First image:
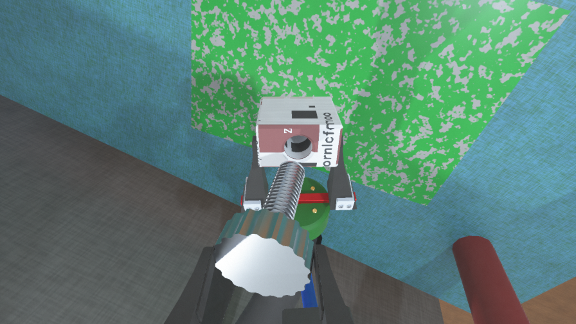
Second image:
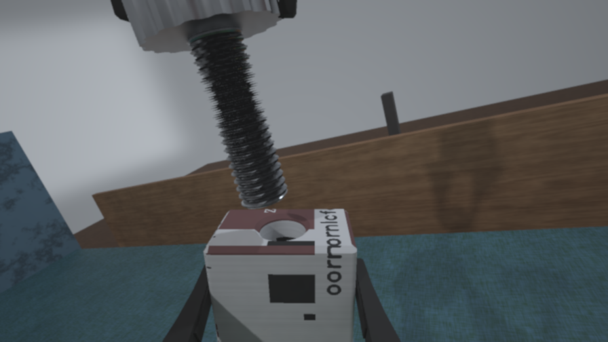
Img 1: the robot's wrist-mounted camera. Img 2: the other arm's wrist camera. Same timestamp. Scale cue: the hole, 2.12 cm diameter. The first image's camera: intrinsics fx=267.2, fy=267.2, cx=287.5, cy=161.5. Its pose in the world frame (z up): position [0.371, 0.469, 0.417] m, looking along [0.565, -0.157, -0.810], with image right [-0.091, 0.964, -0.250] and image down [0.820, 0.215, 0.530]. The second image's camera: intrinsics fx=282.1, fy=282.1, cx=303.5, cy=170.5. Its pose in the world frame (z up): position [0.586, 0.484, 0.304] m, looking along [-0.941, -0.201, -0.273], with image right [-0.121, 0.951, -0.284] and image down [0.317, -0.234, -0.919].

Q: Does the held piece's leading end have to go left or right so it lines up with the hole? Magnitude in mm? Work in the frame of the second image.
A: 7 mm right

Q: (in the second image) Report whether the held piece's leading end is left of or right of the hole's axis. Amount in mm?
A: 7 mm left

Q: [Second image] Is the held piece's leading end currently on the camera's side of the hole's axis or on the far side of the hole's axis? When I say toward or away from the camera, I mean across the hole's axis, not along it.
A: camera's side

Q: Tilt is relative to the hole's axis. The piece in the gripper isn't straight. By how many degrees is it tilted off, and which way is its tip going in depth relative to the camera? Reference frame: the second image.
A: 2°, tip toward the camera

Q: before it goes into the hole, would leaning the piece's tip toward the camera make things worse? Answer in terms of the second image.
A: yes

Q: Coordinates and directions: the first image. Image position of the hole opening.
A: (298,149)

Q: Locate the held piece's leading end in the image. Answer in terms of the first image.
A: (291,171)

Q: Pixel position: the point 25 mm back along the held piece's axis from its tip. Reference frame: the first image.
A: (284,194)

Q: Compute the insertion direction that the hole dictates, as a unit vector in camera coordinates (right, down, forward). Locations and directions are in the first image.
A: [-0.01, -0.57, 0.82]

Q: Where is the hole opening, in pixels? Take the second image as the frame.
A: (282,225)

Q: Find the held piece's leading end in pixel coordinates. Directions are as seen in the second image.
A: (265,198)

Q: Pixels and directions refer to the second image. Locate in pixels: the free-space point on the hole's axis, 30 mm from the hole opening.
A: (279,162)

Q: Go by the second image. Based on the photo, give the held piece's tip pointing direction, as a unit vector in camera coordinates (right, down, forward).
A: [0.24, 0.92, 0.30]

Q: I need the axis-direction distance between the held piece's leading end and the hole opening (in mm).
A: 17

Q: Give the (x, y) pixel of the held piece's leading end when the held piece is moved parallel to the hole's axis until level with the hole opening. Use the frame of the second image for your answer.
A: (268,235)

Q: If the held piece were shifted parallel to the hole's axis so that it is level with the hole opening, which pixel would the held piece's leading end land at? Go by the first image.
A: (291,157)
